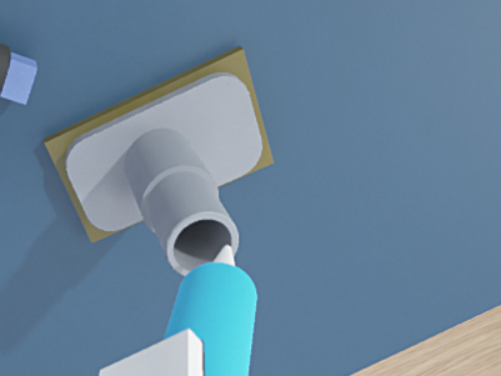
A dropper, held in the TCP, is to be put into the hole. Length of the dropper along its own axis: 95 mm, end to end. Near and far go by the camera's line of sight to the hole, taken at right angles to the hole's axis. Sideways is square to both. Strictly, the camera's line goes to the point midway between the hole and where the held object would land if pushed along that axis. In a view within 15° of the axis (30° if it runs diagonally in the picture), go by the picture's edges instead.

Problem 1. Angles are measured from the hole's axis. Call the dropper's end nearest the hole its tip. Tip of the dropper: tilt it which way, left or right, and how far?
16° to the left
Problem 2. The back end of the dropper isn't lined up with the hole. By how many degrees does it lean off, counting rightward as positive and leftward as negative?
-16°
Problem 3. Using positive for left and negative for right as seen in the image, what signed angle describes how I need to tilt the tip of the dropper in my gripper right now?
16°
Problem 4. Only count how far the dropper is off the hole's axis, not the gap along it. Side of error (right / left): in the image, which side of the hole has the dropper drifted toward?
Right
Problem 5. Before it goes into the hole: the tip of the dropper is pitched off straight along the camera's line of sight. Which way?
Away from the lens
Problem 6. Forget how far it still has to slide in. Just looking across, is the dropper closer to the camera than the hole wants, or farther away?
closer
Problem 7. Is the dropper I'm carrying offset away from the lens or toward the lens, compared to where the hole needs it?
It's offset toward the lens.
